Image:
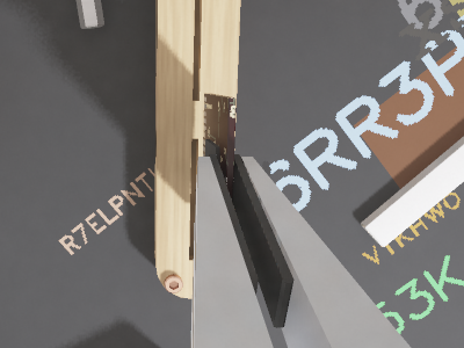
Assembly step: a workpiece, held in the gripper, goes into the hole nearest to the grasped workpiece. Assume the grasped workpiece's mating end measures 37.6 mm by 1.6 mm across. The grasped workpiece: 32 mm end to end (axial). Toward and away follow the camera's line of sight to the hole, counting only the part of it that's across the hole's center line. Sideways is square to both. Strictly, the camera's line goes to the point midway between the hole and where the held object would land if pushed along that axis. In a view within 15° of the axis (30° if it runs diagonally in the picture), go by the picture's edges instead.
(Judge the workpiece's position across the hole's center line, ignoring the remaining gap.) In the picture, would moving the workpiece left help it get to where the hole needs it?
Yes

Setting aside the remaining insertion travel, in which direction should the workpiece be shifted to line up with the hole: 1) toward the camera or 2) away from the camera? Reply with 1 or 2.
2
